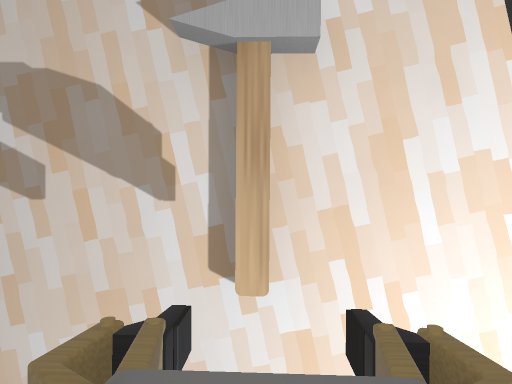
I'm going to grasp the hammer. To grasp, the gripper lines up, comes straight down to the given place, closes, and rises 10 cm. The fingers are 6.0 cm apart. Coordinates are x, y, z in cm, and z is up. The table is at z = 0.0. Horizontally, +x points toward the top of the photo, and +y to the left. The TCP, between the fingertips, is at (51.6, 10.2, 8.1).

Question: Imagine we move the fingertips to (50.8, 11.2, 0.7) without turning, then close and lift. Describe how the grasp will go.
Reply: It swings in the fingers, since they grip too far from its center of mass.

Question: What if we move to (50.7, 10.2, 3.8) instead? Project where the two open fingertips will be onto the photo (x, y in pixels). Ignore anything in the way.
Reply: (211, 308) and (325, 311)

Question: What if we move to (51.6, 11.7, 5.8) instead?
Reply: (171, 305) and (300, 308)

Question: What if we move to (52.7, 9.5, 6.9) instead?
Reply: (215, 291) and (356, 294)
